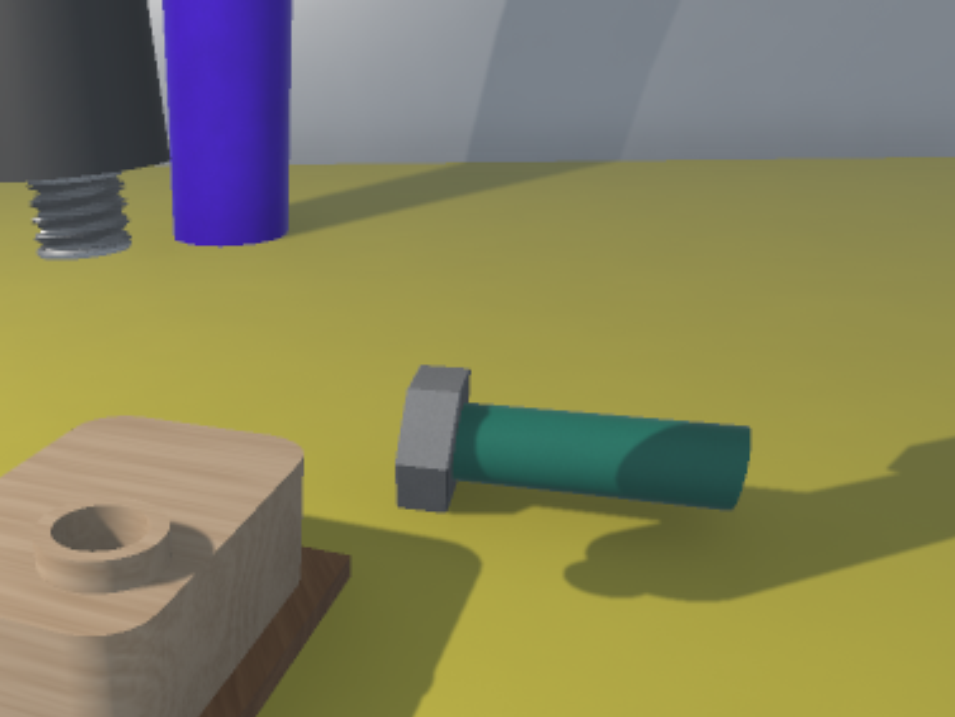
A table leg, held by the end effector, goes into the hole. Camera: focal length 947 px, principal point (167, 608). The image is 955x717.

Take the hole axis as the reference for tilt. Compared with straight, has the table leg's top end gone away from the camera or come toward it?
Away
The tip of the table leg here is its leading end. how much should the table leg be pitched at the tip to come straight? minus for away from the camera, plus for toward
-3.2°
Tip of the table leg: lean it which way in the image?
Left
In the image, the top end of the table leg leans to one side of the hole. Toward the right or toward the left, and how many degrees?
Toward the left, 2.2°
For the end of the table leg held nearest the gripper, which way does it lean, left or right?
left
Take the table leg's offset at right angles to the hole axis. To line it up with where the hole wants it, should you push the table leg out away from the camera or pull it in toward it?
Pull in
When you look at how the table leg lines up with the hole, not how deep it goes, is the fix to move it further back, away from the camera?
No
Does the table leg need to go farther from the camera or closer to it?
Closer to the camera, by 14.2 mm.
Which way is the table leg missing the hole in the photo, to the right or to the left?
It's missing it to the right.
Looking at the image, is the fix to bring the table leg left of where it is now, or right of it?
The fix is to bring it left.
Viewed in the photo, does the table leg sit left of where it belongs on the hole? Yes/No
No
